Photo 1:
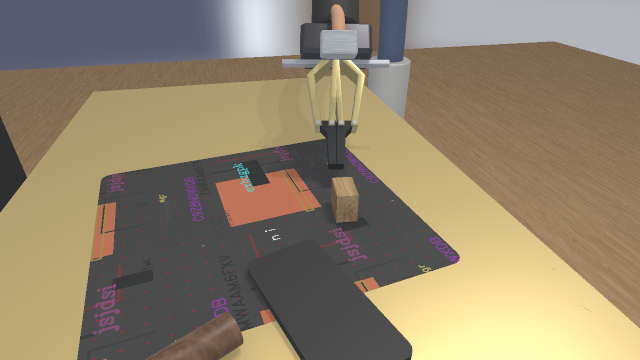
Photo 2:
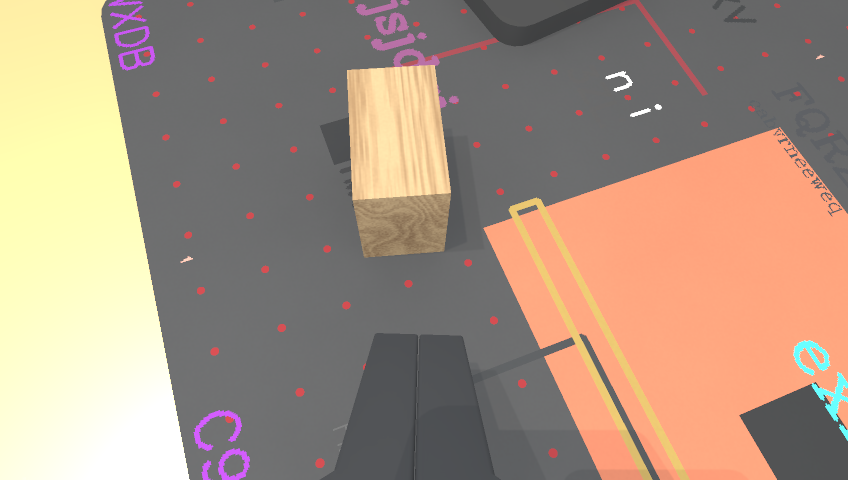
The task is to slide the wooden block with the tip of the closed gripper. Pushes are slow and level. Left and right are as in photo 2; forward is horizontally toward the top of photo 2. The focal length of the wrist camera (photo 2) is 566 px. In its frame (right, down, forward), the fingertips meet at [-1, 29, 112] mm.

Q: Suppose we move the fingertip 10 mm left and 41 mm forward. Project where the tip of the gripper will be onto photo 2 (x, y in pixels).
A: [374, 201]

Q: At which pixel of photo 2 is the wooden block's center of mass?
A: [397, 165]

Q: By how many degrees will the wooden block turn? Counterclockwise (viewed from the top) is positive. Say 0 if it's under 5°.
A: -7

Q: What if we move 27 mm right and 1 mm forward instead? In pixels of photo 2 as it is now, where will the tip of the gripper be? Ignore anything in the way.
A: [552, 381]

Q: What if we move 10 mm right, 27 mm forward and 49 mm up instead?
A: [493, 122]

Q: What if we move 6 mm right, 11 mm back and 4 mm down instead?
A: [446, 447]

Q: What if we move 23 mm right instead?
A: [534, 386]

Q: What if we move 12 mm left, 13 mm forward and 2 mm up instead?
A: [357, 321]
